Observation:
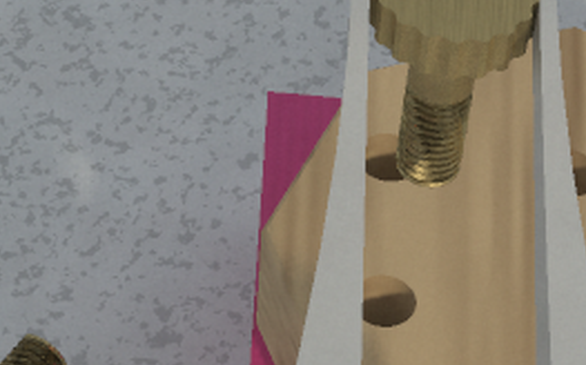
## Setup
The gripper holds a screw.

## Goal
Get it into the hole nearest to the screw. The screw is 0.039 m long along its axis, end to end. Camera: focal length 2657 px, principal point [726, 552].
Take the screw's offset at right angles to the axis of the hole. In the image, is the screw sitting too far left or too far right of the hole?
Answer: Right
